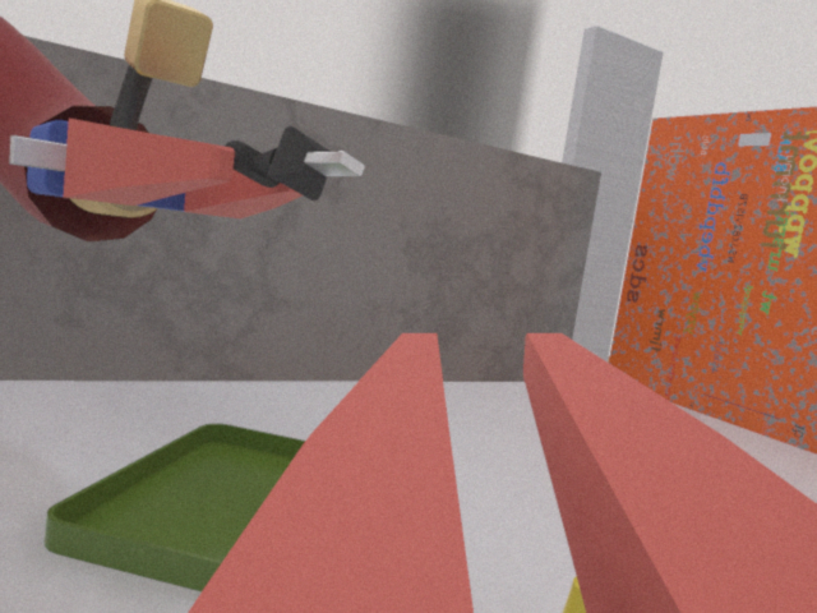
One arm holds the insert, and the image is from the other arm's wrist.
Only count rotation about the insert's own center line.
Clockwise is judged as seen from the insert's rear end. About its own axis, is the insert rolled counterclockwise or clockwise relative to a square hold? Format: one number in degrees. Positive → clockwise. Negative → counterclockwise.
-17.2
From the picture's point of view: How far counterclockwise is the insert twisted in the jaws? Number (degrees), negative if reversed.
-17.2
